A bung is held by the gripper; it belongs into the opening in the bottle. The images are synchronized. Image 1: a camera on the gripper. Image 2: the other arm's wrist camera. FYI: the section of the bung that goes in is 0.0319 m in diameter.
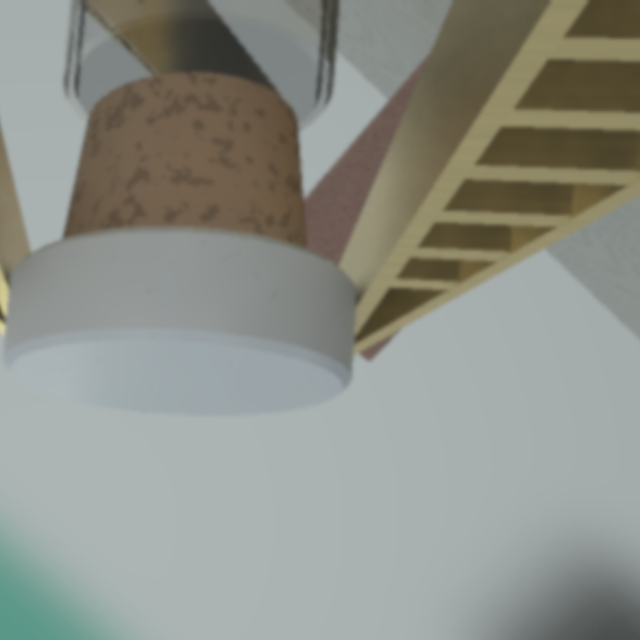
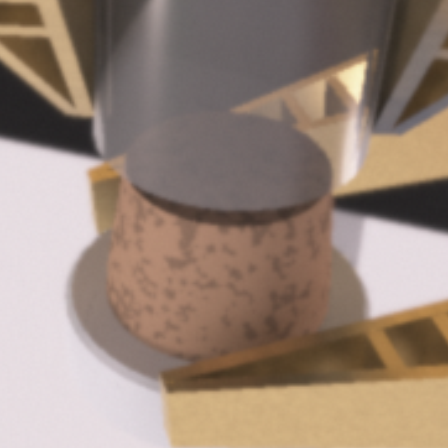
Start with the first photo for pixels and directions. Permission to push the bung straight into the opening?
Yes. It's lined up and straight, so guide it straight in.
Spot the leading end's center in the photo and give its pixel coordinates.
x=191, y=129
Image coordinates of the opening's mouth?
x=195, y=93
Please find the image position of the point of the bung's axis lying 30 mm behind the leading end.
x=174, y=352
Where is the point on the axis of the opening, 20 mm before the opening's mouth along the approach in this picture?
x=183, y=240
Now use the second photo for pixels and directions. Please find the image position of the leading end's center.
x=227, y=164
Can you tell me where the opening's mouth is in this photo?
x=230, y=131
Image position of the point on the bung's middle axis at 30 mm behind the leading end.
x=212, y=330
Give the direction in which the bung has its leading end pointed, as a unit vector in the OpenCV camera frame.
[-0.01, -0.76, -0.65]
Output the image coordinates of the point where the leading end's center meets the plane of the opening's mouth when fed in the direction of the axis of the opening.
x=230, y=132
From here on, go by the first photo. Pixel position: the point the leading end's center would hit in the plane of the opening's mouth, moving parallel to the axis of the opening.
x=194, y=93
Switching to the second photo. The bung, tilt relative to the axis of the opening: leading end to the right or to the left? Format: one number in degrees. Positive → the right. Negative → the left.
0
